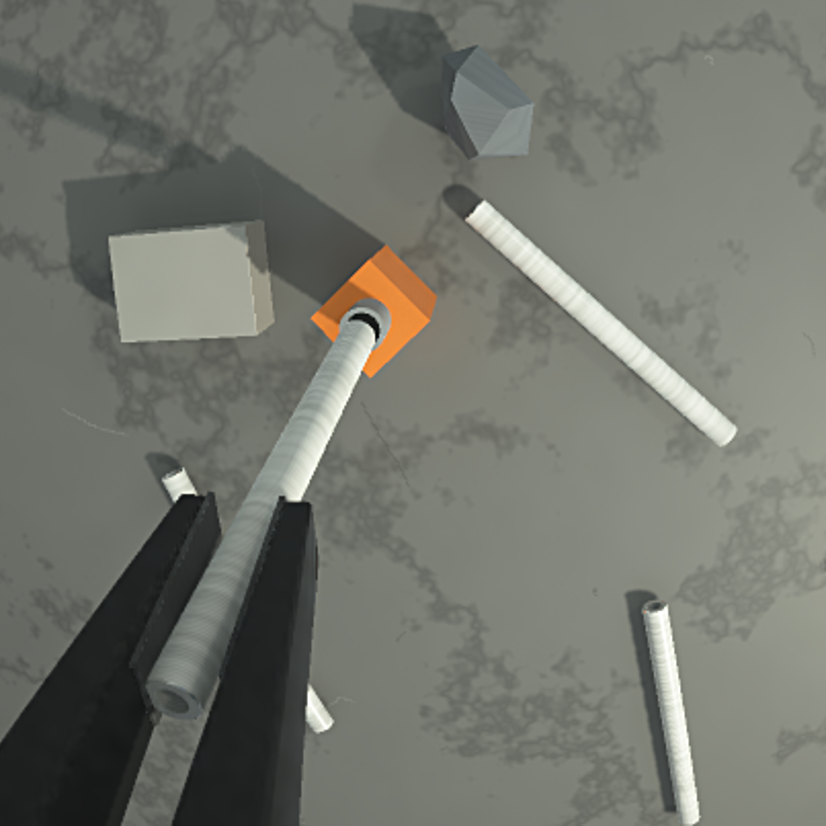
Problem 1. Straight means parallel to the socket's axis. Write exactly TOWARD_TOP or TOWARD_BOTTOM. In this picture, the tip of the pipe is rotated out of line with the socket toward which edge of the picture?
TOWARD_TOP
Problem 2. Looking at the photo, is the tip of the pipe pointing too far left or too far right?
It's pointing too far right.
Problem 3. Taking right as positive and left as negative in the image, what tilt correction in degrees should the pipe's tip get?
-6°
